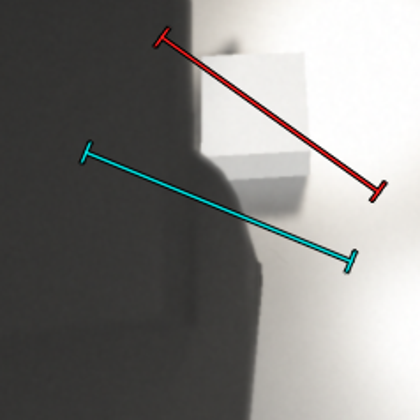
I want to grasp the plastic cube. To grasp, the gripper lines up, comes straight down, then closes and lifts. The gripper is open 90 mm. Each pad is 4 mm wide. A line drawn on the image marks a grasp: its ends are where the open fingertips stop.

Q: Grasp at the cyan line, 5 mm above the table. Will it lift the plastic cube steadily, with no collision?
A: No.
